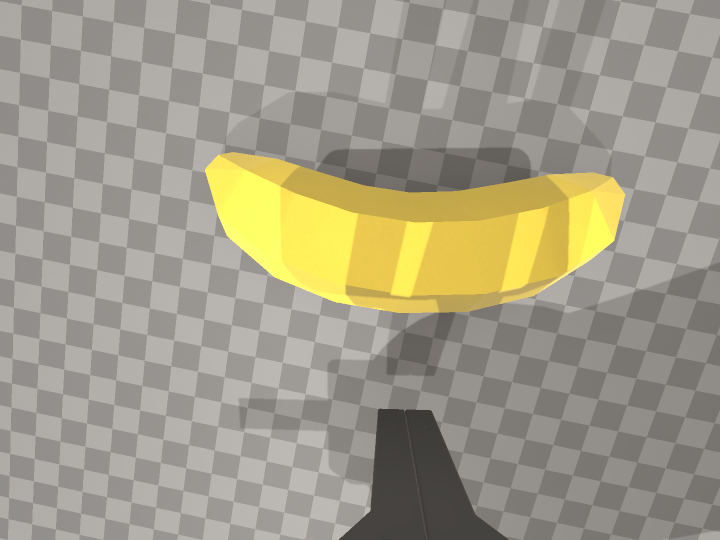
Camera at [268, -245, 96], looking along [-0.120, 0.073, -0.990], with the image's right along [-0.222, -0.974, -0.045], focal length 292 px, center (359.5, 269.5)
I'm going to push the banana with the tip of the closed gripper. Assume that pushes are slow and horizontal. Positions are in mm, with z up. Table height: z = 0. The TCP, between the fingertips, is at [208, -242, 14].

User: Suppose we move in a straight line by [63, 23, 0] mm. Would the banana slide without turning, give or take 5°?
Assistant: No.
